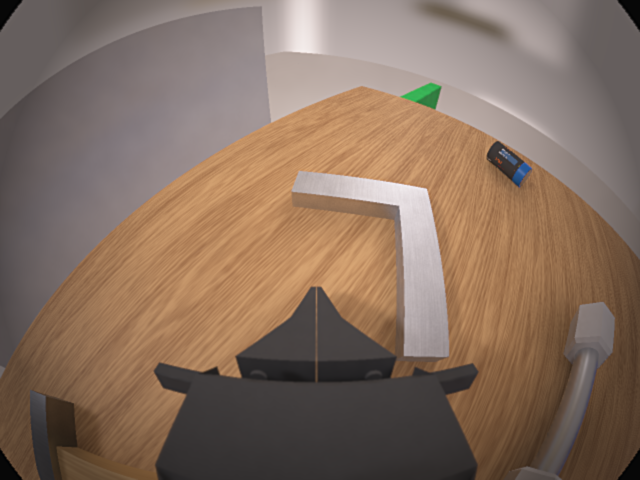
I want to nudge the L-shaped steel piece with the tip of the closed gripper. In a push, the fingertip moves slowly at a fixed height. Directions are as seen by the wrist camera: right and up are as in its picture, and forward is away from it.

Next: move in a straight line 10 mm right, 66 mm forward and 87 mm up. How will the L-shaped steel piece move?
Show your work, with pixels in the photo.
The push goes from (316, 291) to (328, 174).
In the photo, it goes mostly up.
The center of mass is at (388, 231).
The push's line passes left of the center of mass.
Pushing up, left of the center of mass, turns it clockwise.
Answer: It slides, and turns clockwise by about 20° (seen from above).
